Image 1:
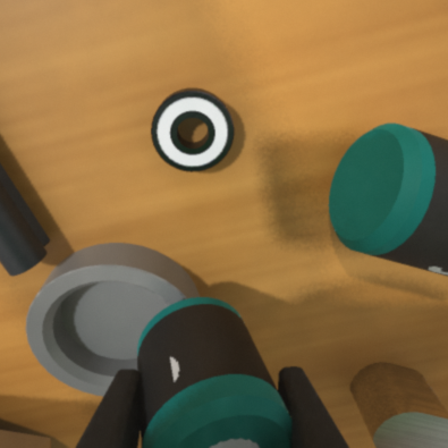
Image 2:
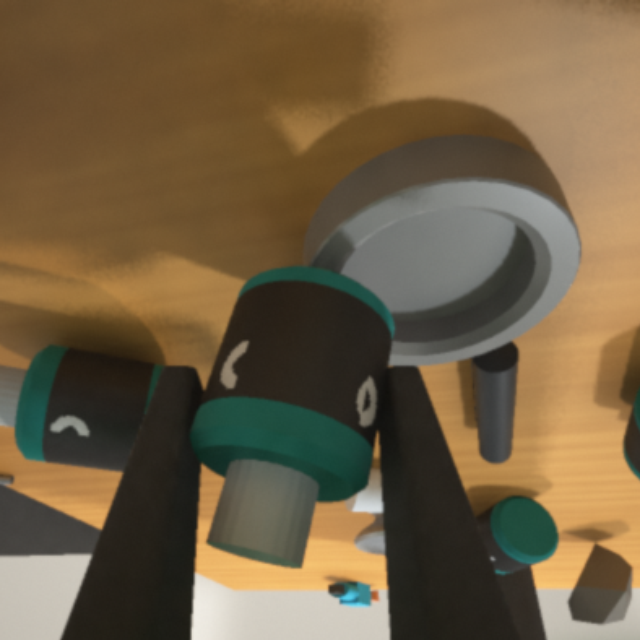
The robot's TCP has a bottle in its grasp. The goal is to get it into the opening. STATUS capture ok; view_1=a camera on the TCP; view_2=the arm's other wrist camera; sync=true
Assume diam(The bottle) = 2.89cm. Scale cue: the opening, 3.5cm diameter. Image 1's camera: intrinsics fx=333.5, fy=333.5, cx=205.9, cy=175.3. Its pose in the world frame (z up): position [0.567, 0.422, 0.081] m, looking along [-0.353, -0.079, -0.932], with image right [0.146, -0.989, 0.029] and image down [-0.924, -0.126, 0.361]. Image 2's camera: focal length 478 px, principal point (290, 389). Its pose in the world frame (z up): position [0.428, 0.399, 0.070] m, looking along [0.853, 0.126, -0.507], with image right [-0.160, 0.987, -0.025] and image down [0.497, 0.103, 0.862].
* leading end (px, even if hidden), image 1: (191, 339)
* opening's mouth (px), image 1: (114, 338)
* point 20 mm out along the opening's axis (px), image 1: (94, 412)
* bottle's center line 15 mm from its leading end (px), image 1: (204, 388)
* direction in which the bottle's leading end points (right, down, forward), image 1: [-0.23, -0.28, 0.93]
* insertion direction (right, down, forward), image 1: [-0.03, -0.36, 0.93]
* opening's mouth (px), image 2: (433, 295)
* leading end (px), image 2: (316, 312)
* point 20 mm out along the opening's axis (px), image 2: (449, 389)
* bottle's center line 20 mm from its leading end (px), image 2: (291, 409)
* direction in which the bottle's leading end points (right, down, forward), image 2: [0.23, -0.87, 0.43]
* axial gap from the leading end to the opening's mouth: 3.0 mm
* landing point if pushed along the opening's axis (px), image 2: (316, 300)
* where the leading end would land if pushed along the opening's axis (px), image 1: (191, 330)

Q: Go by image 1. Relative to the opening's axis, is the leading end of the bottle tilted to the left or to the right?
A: left

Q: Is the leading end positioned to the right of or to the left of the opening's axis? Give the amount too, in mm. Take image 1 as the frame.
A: 20.6 mm right

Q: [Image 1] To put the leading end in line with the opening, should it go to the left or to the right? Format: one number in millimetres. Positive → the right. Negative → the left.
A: -20.6

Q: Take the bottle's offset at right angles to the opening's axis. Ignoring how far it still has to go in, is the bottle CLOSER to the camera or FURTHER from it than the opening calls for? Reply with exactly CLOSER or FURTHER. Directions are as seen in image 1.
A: CLOSER

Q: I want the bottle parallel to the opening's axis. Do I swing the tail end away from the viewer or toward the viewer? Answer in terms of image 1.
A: away
